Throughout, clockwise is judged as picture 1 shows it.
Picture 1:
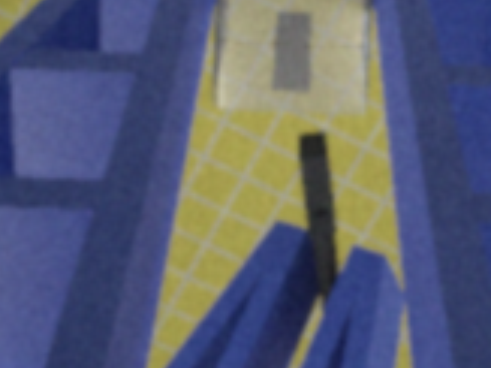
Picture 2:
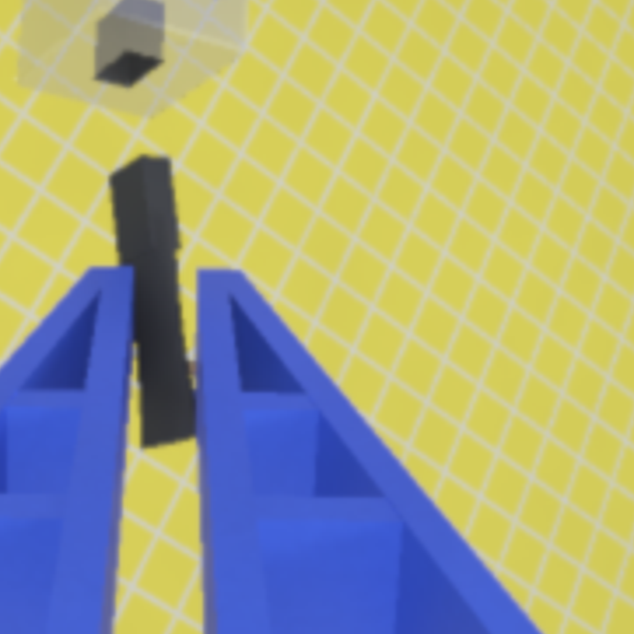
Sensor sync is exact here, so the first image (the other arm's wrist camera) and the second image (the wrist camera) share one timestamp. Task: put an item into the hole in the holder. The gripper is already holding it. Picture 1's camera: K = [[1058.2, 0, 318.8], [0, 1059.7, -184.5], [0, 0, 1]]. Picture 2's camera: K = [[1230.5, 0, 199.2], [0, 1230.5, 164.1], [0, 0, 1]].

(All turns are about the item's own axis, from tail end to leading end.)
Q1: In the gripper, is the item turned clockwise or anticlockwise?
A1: Anticlockwise
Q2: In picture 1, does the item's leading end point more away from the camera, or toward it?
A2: Toward
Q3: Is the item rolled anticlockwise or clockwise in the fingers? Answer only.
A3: Anticlockwise
